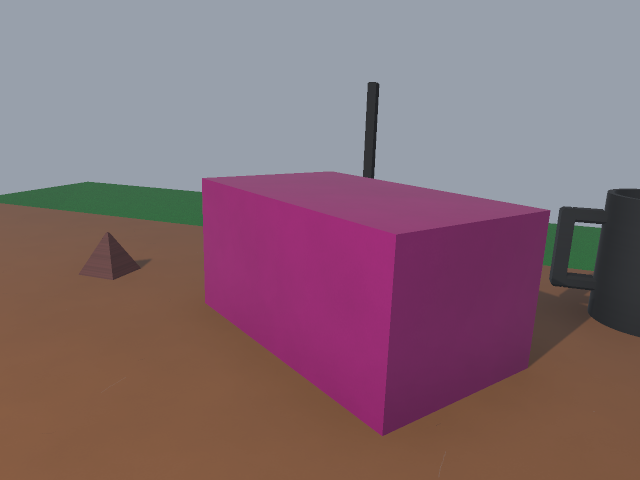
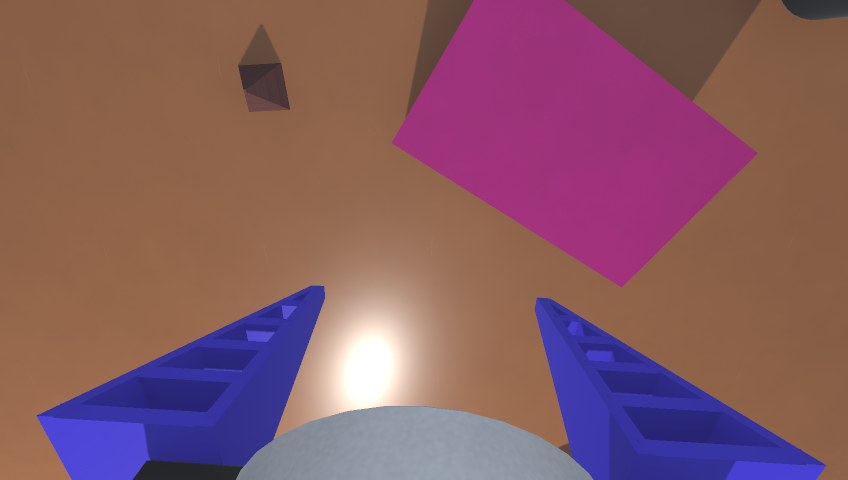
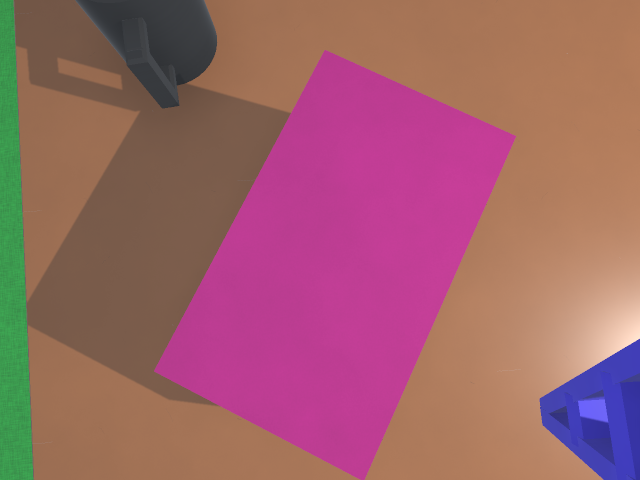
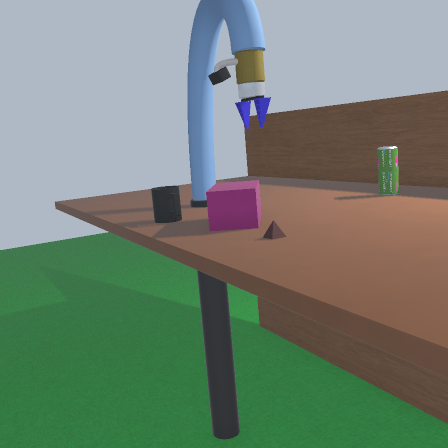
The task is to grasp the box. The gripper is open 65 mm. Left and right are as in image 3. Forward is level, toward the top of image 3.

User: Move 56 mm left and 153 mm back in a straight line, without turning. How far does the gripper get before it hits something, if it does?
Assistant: All the way
